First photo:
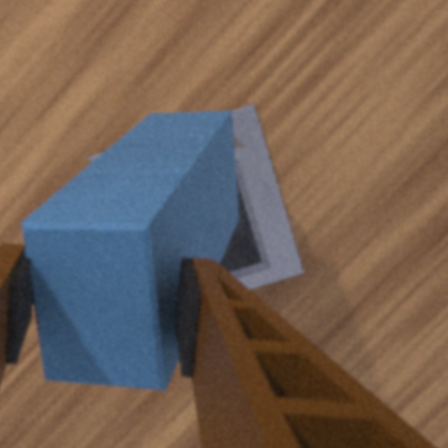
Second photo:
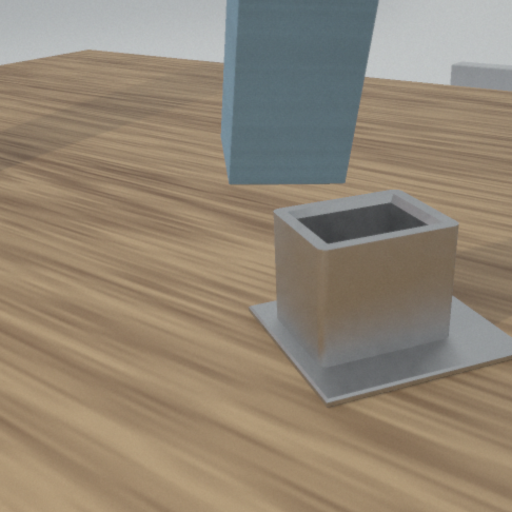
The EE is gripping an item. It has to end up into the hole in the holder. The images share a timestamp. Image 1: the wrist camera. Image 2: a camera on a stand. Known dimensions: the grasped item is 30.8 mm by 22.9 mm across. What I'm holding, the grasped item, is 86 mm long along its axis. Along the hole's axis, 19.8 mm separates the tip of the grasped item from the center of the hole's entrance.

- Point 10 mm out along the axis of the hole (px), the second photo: [363, 184]
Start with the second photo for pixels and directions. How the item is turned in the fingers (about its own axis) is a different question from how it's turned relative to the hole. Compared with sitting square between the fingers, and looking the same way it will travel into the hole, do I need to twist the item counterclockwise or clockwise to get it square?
clockwise
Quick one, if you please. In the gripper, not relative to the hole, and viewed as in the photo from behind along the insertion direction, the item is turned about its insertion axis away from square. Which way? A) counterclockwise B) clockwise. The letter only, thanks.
A
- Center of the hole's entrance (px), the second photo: [363, 216]
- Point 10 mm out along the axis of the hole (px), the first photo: [214, 238]
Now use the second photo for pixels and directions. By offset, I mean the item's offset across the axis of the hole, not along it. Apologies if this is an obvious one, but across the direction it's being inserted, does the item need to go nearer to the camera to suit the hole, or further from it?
further
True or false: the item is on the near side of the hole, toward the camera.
True
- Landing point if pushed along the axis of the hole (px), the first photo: [189, 152]
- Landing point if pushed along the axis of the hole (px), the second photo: [282, 230]
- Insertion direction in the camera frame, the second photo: [0.04, 0.88, 0.48]
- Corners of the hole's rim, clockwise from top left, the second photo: [295, 212], [390, 196], [433, 221], [331, 240]
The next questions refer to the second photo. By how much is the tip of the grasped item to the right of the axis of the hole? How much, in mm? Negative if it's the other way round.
-23.2
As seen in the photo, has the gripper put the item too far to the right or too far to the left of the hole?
It has put it too far to the left.
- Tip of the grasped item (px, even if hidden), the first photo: [195, 165]
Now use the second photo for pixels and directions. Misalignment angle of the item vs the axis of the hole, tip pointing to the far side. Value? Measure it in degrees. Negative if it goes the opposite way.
16
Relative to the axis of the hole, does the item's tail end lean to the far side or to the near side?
Near side
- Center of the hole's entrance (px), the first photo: [211, 228]
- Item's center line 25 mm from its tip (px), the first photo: [174, 194]
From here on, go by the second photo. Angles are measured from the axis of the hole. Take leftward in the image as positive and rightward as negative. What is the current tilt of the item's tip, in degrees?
8°
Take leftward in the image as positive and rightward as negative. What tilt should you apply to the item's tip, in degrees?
-8°
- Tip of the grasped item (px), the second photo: [280, 162]
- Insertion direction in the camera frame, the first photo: [0.00, -0.19, 0.98]
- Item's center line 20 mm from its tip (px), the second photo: [288, 94]
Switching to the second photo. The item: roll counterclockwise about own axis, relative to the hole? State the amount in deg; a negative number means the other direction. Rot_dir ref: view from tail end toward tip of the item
-13
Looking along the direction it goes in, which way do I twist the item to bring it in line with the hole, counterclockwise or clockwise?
Twist it 13° counterclockwise.
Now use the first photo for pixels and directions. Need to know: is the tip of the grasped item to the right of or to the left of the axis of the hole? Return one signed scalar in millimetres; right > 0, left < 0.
-7.2
